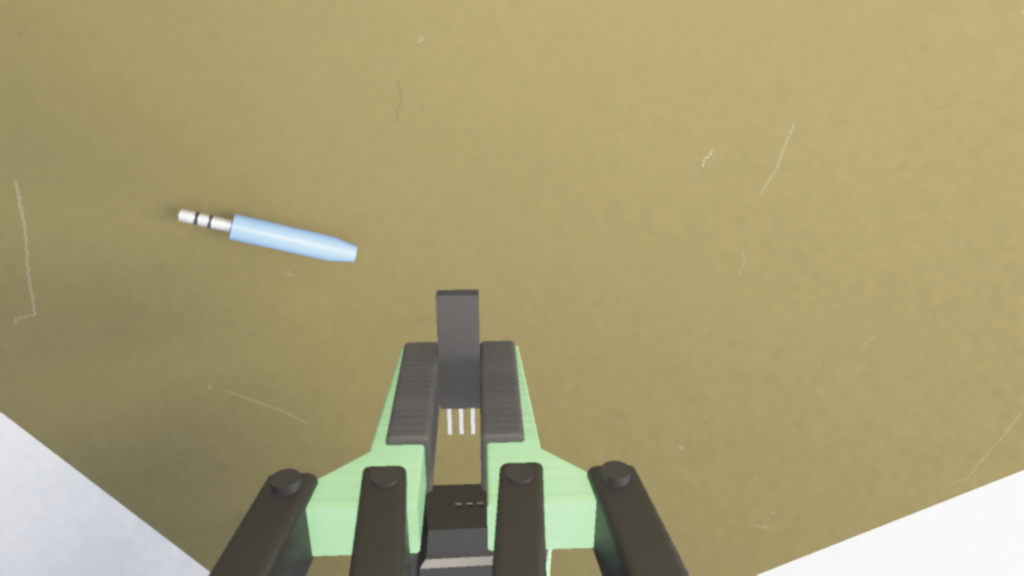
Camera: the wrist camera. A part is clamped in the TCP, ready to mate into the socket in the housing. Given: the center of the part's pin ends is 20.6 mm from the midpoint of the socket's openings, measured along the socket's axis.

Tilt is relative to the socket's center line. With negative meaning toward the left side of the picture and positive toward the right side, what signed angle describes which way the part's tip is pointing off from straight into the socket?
+5°

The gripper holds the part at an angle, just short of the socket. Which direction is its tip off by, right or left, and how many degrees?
Right, 5 degrees

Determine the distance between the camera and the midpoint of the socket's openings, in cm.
17.6 cm

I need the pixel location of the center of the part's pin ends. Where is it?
(461, 433)

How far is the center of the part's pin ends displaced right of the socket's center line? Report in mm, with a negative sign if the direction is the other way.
-3.2

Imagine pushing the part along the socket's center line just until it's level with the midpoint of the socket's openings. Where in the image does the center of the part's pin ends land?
(455, 507)

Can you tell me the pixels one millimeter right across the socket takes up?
4.3

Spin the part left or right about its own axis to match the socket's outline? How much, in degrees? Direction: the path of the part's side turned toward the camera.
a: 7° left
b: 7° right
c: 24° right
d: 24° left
b

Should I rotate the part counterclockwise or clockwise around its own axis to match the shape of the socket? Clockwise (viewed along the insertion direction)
Counterclockwise

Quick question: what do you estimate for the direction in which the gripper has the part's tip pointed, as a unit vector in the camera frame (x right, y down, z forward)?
[0.00, 0.92, 0.40]

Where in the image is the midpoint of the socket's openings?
(469, 505)

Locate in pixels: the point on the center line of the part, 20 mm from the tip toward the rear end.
(459, 353)

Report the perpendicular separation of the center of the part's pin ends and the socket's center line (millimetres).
3.3
